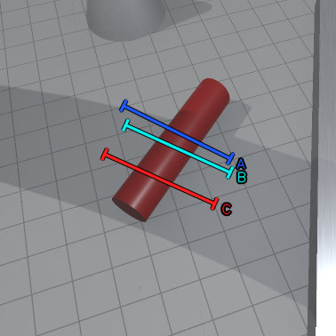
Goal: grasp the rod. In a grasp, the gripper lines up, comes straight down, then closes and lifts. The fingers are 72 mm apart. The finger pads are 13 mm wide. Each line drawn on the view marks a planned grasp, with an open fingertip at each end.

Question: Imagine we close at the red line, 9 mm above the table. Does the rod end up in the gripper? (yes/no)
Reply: yes
